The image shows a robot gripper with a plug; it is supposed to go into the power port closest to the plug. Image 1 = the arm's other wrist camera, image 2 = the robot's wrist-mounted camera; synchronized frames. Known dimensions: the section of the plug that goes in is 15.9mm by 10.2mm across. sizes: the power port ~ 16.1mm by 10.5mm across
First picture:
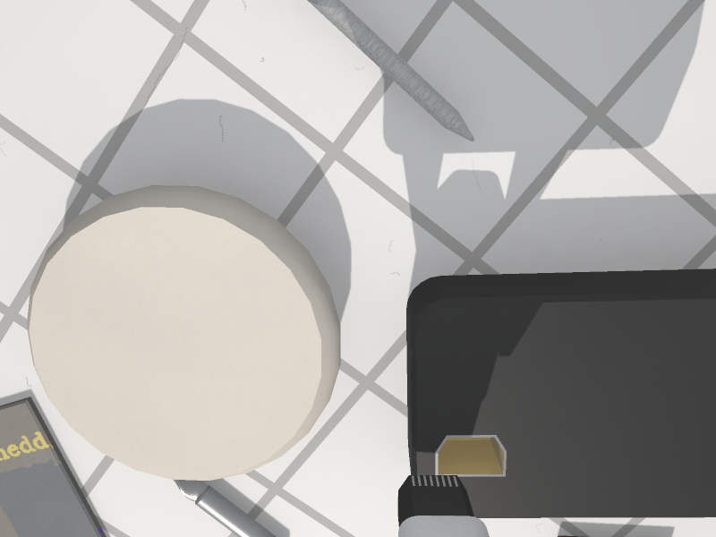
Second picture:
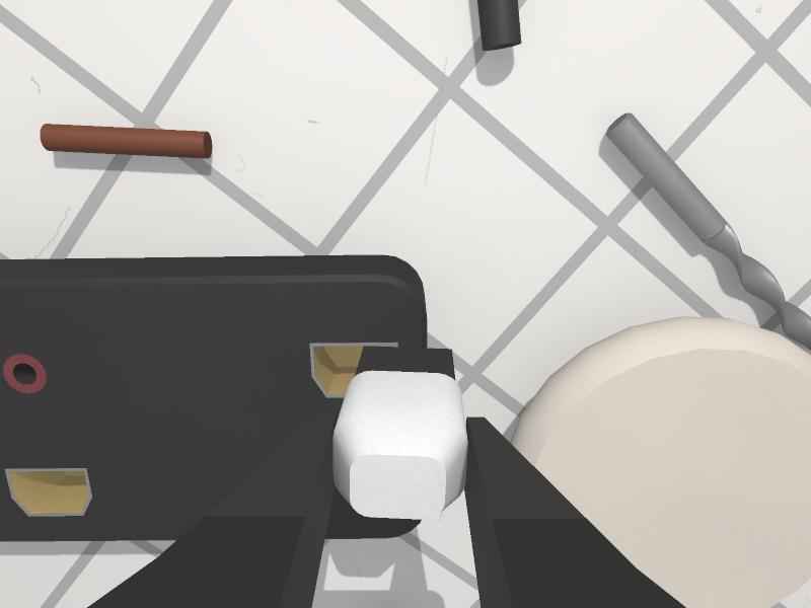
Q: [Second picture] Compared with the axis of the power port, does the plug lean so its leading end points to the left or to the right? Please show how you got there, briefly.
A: Leading end at (407, 373)
30 mm back along its center line: (399, 464)
If it were straight, that would be at (406, 463)
The difference has a component of 6.8 px to the left
At about 7.54 px/mm, that's 6.8 / 7.54 = 0.9 mm
Its tail end leans asin(0.9 / 30) = 2° that way, so its leading end points to the right
So: Right
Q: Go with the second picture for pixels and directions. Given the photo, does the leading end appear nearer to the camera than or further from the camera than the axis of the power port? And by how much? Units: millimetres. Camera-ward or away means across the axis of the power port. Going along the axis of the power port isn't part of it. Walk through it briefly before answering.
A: The second picture: leading end at (407, 373), power port at (355, 370)
The first picture: leading end at (432, 493), power port at (470, 456)
Let g be the gap along the axis, d the offset away from the second picture's camera, and s the offset to the right in the second picture
s ≈ 9.9 mm
In the second picture it looks -1.6 mm out along the axis: 0.4 g + 0.91 d - 0.1 s = -1.6
In the first picture it looks 5.9 mm out along the axis: 0.59 g - 0.74 d - 0.31 s = 5.9
Solving: g = 9.3 mm, d = -4.7 mm
So: 4.7 mm nearer
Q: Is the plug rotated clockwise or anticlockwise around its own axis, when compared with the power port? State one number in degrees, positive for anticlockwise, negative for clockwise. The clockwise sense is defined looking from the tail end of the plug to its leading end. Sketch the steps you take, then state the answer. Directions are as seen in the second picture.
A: Across its leading end, its midline runs from (363, 371) to (450, 374)
Matched to the power port, that would run from (363, 372) to (450, 373)
So it's rolled about 2° clockwise
So: -2
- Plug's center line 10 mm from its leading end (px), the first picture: (438, 525)
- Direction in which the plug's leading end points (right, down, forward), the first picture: [0.01, -0.25, 0.97]
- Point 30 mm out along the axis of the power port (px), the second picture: (337, 449)
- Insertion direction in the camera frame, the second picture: [0.01, -0.28, 0.96]
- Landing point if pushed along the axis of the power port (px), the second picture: (407, 354)
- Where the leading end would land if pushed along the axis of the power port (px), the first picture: (428, 467)
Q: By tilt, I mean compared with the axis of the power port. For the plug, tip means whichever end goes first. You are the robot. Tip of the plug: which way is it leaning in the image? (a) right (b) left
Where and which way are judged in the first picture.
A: b
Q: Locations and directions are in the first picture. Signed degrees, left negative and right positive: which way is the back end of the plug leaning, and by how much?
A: +2°
